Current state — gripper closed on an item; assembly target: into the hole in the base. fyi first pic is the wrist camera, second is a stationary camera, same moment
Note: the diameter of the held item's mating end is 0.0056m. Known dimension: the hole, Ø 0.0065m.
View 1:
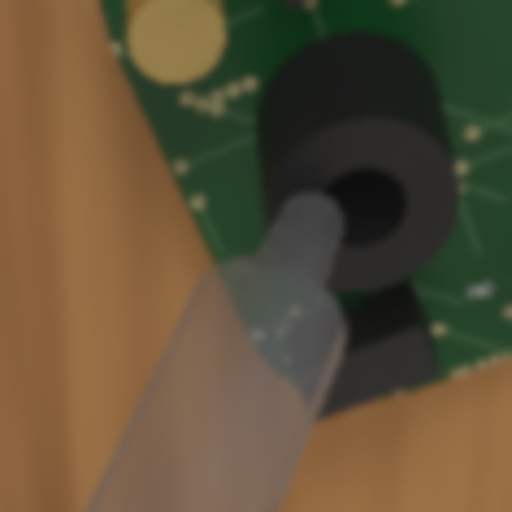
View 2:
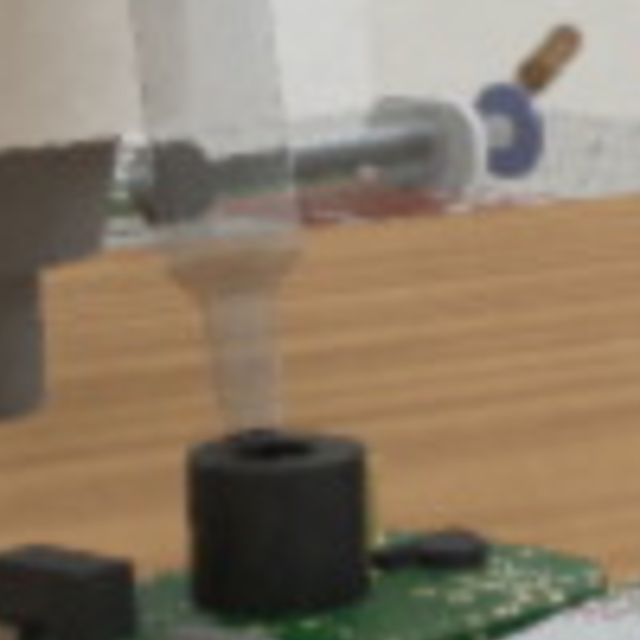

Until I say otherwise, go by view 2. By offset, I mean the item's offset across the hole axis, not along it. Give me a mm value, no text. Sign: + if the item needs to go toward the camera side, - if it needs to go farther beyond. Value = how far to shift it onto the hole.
3
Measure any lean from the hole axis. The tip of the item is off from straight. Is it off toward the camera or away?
toward
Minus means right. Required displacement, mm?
-2 mm
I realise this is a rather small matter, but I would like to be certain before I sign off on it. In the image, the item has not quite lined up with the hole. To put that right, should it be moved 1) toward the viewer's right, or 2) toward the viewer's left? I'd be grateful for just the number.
1
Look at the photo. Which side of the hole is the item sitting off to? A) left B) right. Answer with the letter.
A
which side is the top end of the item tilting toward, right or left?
left
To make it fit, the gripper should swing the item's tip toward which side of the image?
Left
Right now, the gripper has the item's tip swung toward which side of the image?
Right
